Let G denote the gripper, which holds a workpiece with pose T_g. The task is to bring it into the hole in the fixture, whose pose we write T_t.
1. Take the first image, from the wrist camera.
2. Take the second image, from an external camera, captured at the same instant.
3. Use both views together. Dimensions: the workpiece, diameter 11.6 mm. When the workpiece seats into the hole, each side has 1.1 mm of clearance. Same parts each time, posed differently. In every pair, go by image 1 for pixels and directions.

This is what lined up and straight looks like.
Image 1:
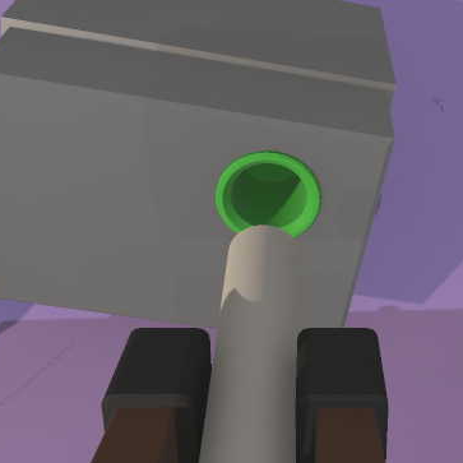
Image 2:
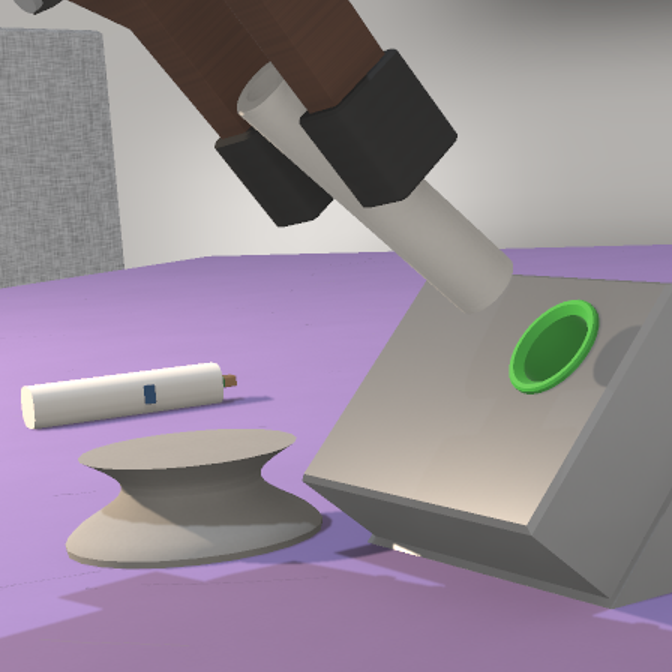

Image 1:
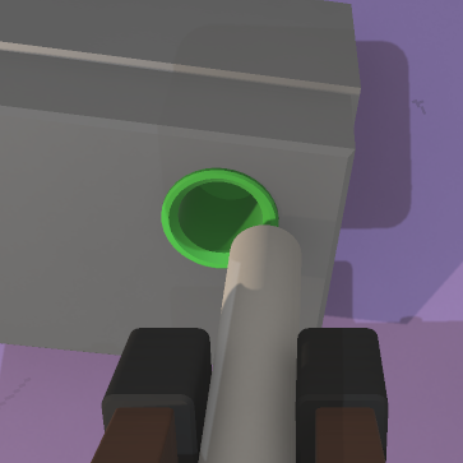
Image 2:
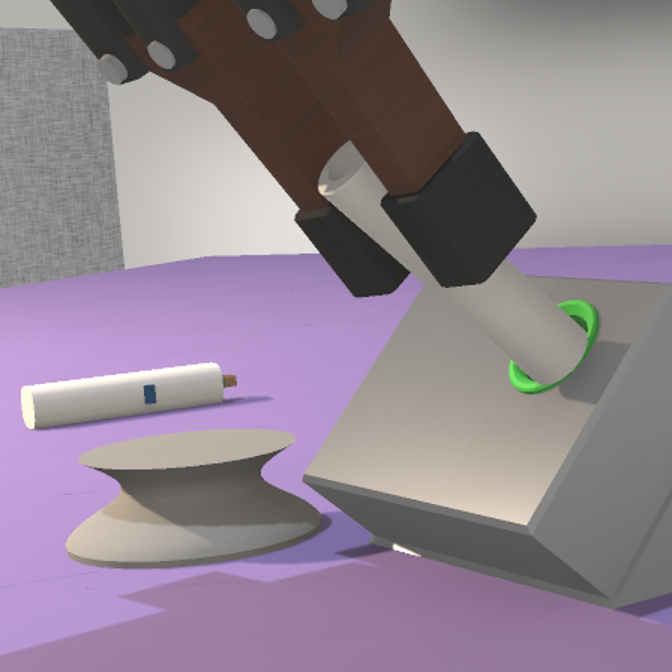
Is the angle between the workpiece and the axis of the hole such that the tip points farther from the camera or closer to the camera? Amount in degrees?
0°
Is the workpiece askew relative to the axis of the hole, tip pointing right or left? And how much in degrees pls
0°
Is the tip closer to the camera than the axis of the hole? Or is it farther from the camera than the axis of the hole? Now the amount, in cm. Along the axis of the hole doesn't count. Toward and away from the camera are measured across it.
farther, 0.3 cm
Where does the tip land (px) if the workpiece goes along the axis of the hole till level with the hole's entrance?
(266, 246)

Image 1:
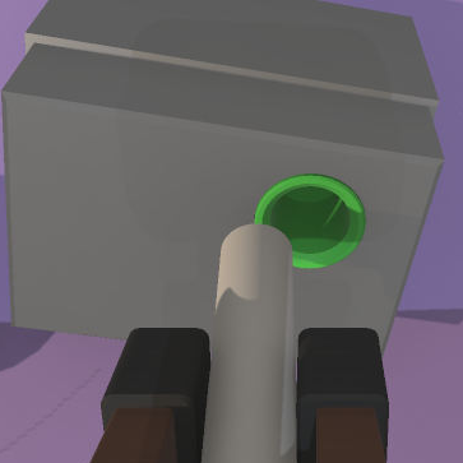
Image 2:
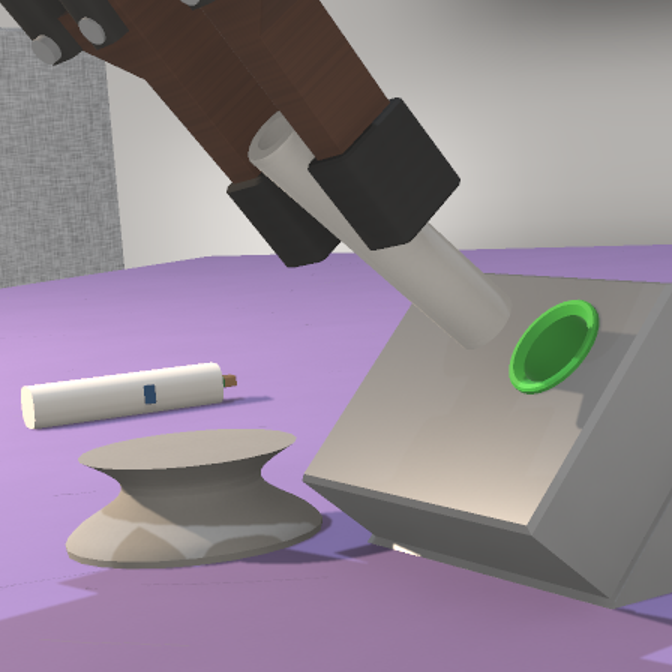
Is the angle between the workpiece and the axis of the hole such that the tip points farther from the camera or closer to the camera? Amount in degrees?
0°
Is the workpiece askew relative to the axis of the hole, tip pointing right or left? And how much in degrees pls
left, 1°
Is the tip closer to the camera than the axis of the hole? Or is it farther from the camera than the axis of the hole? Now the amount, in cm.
0.0 cm
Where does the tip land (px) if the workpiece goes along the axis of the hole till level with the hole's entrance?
(258, 226)
